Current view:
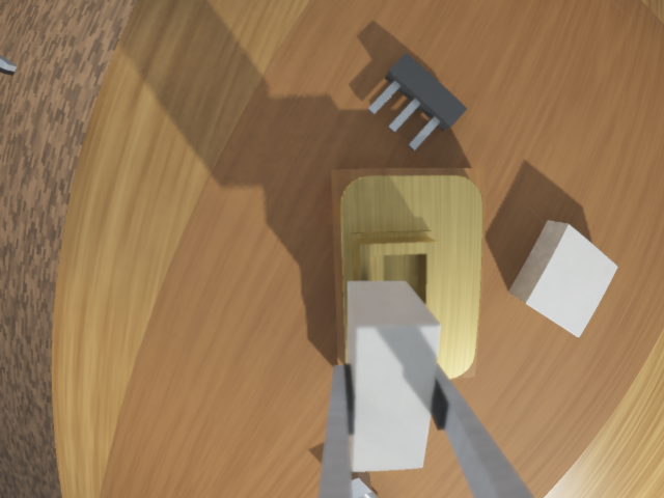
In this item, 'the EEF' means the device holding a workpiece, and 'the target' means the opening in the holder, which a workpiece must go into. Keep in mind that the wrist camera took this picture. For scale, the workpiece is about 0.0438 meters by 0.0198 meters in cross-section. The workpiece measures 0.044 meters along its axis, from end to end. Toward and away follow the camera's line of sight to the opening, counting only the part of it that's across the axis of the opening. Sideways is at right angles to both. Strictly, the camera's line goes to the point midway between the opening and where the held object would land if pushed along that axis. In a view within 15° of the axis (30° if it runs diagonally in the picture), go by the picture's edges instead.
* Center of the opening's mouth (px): [399, 312]
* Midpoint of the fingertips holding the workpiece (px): [385, 374]
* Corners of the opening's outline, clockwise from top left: [372, 255], [427, 253], [423, 362], [372, 366]
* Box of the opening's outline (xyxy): [372, 253, 427, 366]
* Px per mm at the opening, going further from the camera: 2.4
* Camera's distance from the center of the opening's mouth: 14.1 cm
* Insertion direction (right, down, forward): [0.00, -0.16, 0.99]
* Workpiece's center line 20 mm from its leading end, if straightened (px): [382, 366]
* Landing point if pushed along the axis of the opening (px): [371, 330]
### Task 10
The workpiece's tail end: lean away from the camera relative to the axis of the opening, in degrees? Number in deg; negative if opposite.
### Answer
-1
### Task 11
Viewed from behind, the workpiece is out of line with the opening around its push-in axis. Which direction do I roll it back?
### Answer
Counterclockwise
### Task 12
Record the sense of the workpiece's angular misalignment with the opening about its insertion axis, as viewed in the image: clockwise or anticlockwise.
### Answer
clockwise
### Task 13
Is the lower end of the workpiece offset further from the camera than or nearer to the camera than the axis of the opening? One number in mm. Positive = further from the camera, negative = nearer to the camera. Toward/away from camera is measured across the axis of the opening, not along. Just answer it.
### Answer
2.4
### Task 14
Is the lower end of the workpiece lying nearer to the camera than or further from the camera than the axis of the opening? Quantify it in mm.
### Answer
2.4 mm further
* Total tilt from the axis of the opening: 1°
